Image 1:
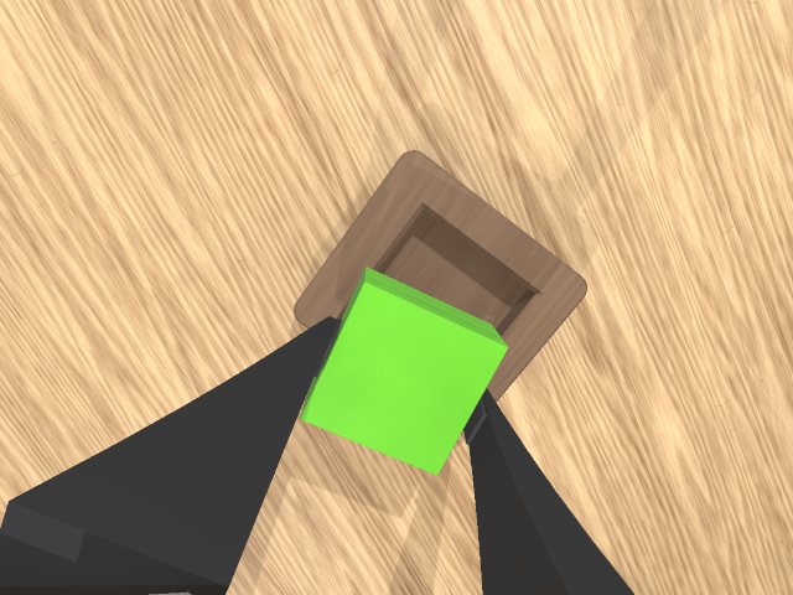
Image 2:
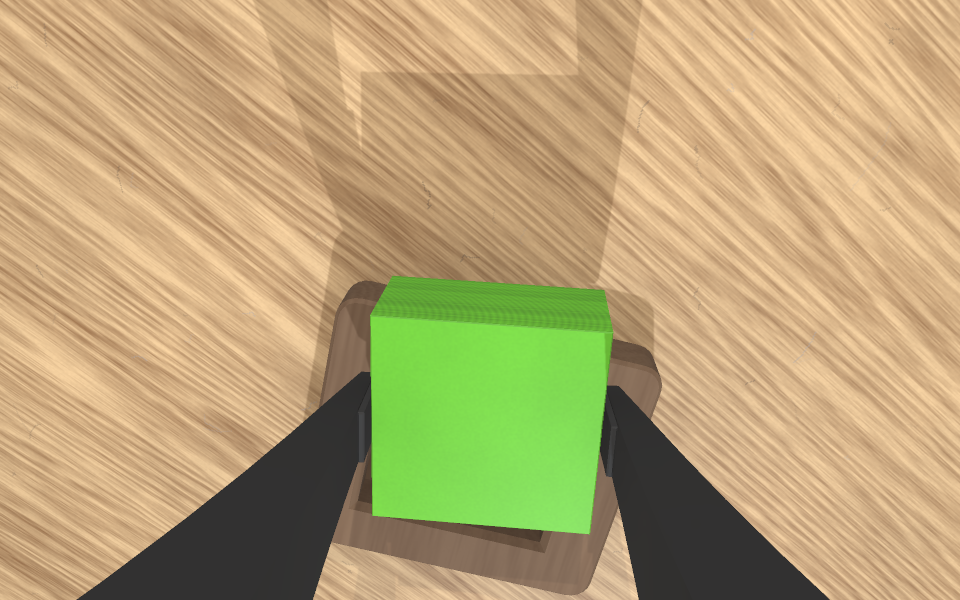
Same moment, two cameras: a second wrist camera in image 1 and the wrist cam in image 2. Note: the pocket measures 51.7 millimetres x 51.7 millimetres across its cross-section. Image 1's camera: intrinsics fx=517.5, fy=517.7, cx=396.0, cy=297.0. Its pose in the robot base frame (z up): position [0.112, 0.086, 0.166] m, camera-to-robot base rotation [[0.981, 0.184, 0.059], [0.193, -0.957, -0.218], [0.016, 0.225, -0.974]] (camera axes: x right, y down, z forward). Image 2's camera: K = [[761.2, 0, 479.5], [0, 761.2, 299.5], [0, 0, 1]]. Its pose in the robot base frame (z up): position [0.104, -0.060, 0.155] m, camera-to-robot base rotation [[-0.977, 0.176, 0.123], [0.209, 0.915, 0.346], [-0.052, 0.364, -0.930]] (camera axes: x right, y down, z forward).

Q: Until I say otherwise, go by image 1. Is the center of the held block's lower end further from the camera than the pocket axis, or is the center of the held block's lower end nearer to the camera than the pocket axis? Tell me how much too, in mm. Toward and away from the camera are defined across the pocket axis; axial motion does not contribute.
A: 14 mm further
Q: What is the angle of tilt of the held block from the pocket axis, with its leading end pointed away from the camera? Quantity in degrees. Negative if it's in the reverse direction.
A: -1.2
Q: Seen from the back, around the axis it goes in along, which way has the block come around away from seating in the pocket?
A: Counterclockwise
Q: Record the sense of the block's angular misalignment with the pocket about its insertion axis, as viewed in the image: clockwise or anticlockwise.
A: anticlockwise
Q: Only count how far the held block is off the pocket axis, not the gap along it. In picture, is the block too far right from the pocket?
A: No
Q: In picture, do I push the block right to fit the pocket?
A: Yes
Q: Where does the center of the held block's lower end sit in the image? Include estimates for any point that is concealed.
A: (399, 355)
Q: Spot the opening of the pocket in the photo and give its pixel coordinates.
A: (437, 310)
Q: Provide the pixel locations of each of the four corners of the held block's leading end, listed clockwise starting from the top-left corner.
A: (366, 266), (491, 324), (430, 437), (309, 387)
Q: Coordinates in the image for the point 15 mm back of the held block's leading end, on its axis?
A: (401, 371)
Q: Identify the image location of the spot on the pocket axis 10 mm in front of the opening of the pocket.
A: (439, 317)
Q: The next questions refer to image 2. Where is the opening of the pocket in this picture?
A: (469, 447)
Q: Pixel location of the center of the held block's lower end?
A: (492, 377)
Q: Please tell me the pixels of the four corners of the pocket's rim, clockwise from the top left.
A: (391, 337), (593, 384), (540, 546), (356, 504)
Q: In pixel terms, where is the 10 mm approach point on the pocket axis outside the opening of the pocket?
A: (467, 469)
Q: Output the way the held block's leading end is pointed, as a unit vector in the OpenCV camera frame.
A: [0.08, -0.36, 0.93]
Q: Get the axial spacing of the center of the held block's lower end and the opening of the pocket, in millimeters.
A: 1
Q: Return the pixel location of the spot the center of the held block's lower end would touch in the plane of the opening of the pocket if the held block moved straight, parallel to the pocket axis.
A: (492, 375)
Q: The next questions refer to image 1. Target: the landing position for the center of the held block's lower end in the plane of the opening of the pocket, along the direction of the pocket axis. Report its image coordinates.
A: (399, 355)
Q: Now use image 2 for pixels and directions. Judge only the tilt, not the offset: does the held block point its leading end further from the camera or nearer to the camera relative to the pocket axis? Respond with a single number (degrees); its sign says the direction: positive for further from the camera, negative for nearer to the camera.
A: +0.3
